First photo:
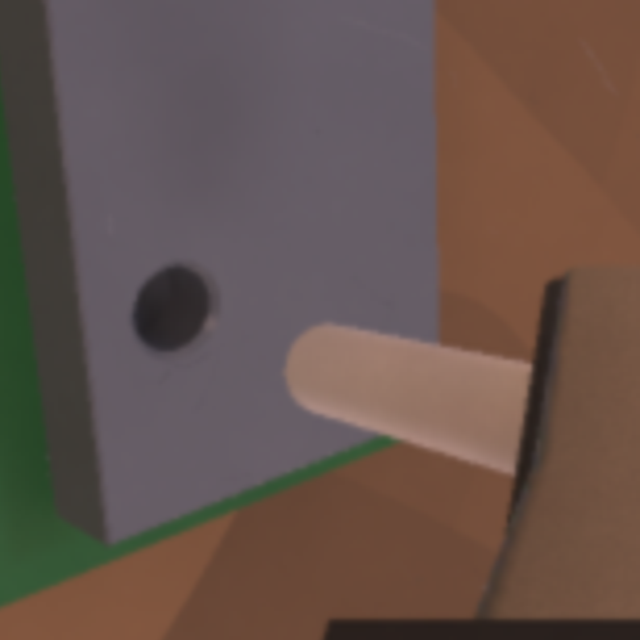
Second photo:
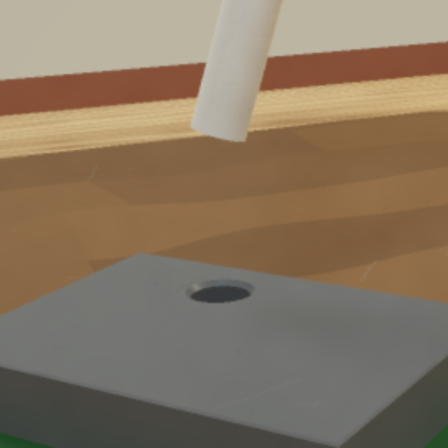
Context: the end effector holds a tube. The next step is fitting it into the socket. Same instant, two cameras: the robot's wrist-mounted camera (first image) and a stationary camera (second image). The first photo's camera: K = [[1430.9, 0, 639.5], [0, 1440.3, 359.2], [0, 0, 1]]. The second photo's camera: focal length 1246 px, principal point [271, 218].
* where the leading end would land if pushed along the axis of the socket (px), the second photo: [225, 290]
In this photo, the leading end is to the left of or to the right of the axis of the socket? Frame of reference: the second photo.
right
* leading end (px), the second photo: [217, 133]
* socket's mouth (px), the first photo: [177, 311]
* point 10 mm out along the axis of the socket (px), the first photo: [223, 330]
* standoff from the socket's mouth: 30.7 mm
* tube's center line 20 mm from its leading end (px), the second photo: [245, 27]
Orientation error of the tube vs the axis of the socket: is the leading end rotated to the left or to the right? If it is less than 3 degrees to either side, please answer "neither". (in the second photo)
left
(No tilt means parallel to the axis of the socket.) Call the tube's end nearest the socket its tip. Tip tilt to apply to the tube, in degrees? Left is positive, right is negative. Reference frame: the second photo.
-17°
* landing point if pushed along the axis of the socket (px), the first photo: [174, 305]
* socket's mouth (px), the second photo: [220, 290]
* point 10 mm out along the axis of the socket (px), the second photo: [217, 240]
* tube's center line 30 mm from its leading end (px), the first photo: [458, 402]
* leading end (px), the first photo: [327, 369]
